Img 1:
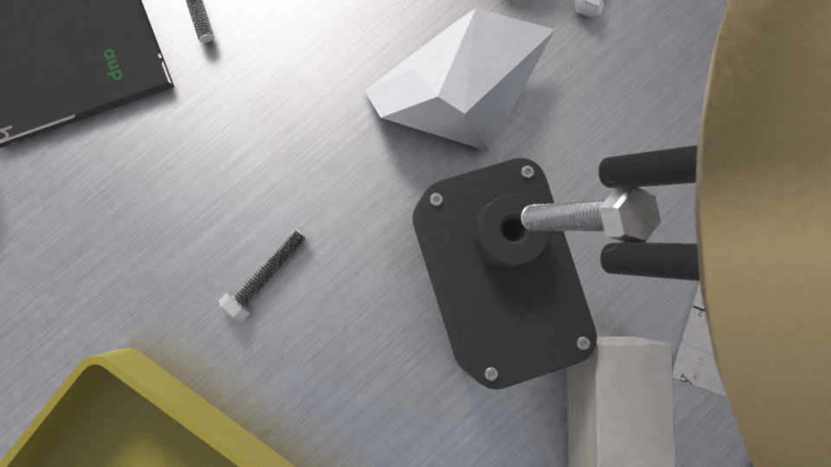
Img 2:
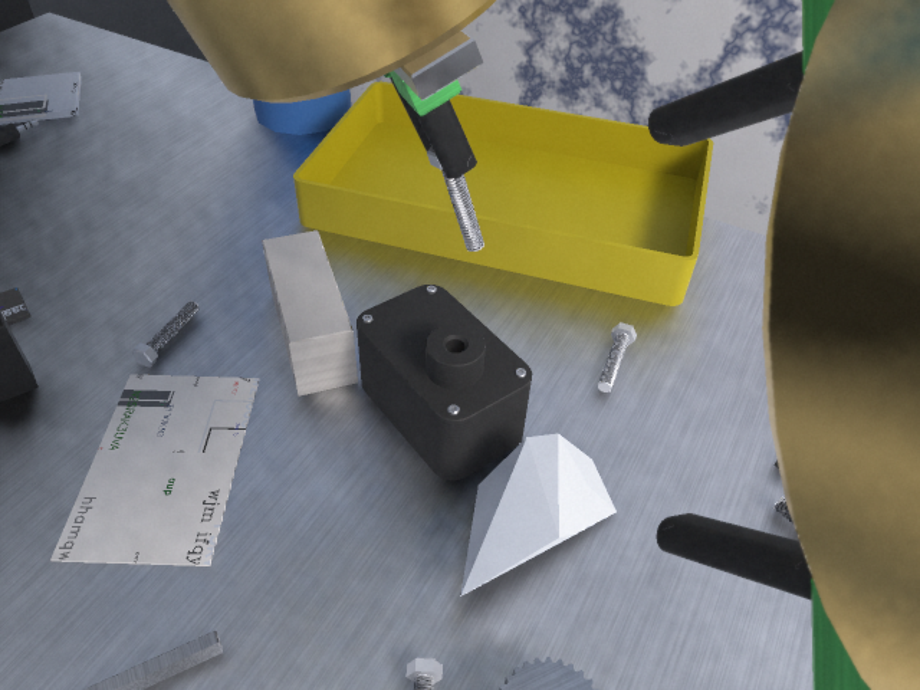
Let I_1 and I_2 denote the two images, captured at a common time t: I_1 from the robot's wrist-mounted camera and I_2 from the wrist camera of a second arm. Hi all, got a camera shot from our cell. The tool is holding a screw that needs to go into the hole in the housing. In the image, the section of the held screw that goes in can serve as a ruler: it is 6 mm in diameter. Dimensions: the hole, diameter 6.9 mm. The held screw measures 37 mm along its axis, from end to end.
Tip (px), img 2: (475, 246)
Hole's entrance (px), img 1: (514, 229)
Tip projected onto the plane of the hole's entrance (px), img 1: (495, 233)
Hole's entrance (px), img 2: (455, 343)
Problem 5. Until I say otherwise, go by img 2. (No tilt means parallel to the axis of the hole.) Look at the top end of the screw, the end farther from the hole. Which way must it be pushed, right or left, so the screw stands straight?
Right
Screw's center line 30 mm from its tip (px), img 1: (615, 215)
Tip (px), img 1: (531, 217)
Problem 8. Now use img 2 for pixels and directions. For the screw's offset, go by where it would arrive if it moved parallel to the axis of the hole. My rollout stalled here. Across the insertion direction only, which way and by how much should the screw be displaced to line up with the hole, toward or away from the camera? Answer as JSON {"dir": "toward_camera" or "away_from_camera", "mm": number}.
{"dir": "toward_camera", "mm": 3.1}
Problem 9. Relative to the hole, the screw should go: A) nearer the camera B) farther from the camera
A
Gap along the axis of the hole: 40.7 mm
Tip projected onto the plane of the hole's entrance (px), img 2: (469, 338)
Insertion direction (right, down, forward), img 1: [-0.08, 0.09, 0.99]
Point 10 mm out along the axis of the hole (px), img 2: (456, 323)
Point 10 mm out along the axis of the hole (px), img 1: (523, 226)
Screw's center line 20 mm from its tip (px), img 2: (459, 194)
